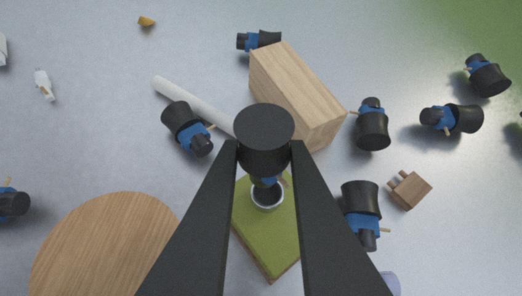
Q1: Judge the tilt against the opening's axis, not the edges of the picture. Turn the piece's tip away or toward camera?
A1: away
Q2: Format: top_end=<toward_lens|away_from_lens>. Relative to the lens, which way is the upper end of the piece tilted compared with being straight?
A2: top_end=away_from_lens
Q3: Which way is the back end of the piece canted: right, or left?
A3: It's canted left.
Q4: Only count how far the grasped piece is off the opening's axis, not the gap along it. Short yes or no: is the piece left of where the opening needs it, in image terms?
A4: Yes
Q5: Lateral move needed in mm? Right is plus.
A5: 5 mm
